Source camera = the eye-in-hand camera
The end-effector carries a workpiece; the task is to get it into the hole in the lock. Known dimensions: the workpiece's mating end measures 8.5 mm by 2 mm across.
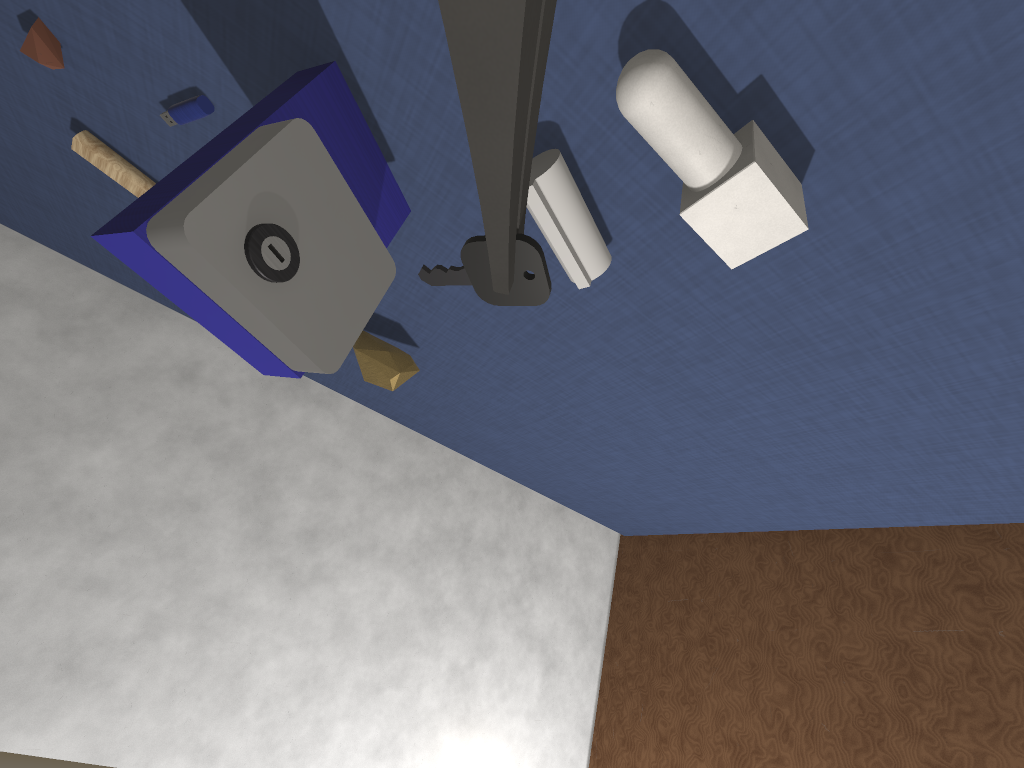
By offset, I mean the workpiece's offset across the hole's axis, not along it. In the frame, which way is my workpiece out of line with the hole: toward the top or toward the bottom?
bottom
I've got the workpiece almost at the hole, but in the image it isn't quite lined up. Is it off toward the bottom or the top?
bottom
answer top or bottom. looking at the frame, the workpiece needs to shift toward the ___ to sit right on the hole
top
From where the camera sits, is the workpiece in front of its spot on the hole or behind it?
in front
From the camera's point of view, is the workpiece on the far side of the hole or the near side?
The near side
